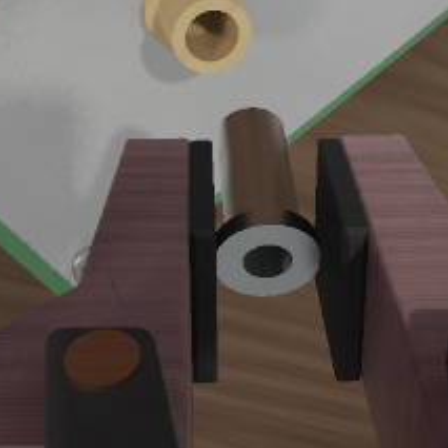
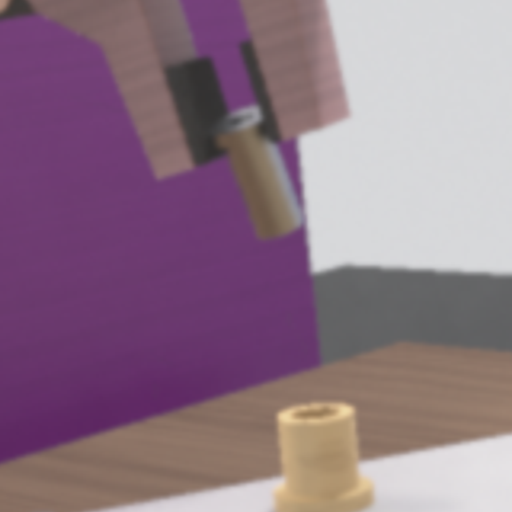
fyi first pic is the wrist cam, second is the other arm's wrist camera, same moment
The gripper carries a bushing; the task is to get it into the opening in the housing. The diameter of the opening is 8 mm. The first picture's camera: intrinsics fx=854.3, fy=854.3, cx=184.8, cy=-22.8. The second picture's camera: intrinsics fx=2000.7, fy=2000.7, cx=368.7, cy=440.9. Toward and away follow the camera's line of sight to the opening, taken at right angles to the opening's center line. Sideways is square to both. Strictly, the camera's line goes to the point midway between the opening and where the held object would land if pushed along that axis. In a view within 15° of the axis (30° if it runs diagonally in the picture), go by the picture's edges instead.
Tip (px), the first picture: [250, 133]
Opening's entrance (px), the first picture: [212, 36]
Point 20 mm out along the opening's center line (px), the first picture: [250, 96]
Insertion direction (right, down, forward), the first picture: [-0.20, -0.30, 0.93]
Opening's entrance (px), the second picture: [315, 413]
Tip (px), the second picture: [280, 227]
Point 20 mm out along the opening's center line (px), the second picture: [302, 284]
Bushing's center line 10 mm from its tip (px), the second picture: [256, 166]
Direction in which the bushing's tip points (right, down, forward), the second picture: [0.33, 0.85, 0.41]
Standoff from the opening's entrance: 28.8 mm
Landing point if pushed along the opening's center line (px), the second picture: [300, 413]
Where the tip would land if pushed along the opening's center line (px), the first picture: [195, 38]
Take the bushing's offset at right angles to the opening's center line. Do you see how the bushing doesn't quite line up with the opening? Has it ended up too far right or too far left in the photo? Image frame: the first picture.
It's ended up too far left.
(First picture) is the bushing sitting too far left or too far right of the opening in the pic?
too far left
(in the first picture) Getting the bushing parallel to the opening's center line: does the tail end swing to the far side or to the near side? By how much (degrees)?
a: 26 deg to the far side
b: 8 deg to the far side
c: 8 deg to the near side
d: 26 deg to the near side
c
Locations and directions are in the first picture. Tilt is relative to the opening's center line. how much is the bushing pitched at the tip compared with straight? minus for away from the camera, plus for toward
+8°
